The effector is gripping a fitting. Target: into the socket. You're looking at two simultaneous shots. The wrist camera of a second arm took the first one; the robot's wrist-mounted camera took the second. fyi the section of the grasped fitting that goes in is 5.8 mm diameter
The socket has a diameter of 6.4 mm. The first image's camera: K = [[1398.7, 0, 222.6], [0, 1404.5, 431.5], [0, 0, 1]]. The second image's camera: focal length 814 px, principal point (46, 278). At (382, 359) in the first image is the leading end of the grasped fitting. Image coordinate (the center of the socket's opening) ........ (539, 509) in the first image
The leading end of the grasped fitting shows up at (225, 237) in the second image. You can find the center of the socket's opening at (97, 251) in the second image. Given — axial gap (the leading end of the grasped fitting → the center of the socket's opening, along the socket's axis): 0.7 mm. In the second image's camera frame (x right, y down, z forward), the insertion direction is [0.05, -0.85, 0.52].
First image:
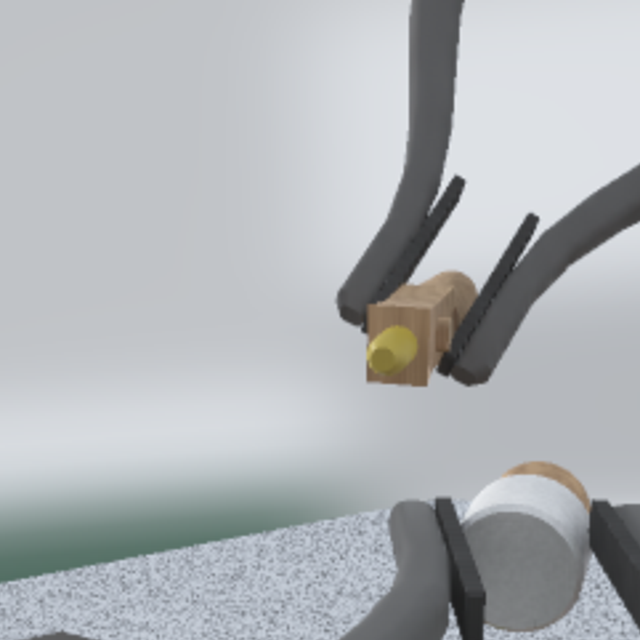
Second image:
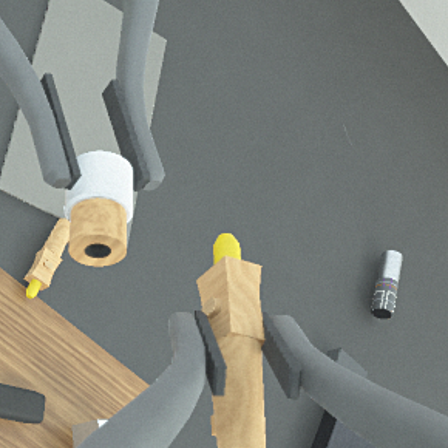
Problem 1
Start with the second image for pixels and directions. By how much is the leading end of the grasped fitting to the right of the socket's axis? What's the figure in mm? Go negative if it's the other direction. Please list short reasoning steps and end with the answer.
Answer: Tip at (225, 237), socket at (97, 251)
Gap along the axis ≈ 0.7 mm
Pushed straight in, it lands at (225, 235)
Its miss has a component of 128.0 px to the right
Scale that way ≈ 4.4 px/mm
Offset = 128.0 / 4.4 = 29.1 mm
Answer: +29.1

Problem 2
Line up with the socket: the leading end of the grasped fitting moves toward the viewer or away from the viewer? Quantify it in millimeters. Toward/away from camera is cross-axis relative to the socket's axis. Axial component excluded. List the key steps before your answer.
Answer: The second image: tip at (225, 237), socket at (97, 251)
The first image: tip at (382, 359), socket at (539, 509)
Let g be the gap along the axis, d the offset away from the second image's camera, and s the offset to the right in the second image
s ≈ 29.1 mm
In the second image it looks -3.5 mm out along the axis: 0.84 g + 0.54 d - 0.05 s = -3.5
In the first image it looks 10.7 mm out along the axis: 0.34 g - 0.92 d + 0.21 s = 10.7
Solving: g = 0.6 mm, d = -4.8 mm
Answer: away, 4.8 mm

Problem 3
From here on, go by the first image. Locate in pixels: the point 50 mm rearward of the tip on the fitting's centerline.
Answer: (451, 297)

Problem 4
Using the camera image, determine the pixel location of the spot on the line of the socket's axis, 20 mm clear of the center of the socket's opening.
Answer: (557, 467)

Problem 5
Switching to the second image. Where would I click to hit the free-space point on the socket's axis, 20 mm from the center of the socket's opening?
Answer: (96, 326)

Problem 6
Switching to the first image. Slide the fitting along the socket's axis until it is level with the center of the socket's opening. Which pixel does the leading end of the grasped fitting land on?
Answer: (381, 360)

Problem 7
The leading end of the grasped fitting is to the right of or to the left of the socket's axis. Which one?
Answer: left

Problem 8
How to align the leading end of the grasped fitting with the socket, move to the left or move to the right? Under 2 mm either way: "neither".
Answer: right

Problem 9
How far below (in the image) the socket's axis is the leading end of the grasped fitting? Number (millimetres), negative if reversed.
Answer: -18.9
